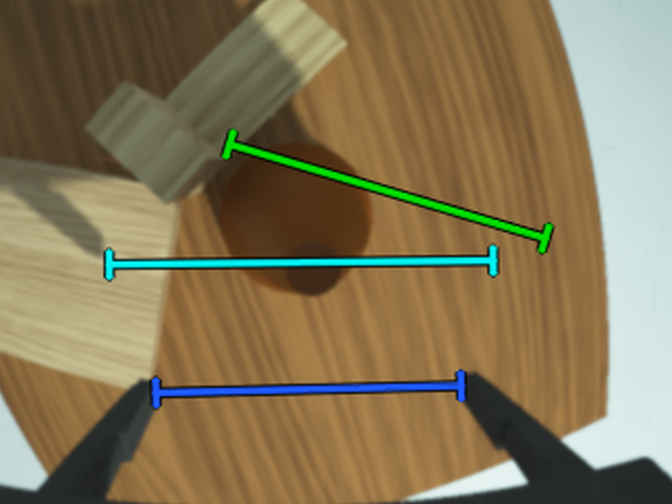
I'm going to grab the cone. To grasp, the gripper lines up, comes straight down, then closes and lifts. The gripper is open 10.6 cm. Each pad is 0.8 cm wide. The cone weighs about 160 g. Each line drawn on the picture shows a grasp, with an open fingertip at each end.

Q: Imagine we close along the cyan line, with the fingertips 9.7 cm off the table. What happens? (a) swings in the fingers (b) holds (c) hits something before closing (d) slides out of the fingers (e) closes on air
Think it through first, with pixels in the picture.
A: Open fingertips: (109, 264) and (493, 260)
Way in: clear.
The fingers overlap it by 0.6 cm from their tips.
Width at the pads: 1.6 cm
Once gripped, the pads press on it about 15° from head-on.
Weight: about 160 g
Center of mass: (299, 228), 0.1 cm horizontally from the middle of where it's gripped
The pads can hold that.
Answer: b
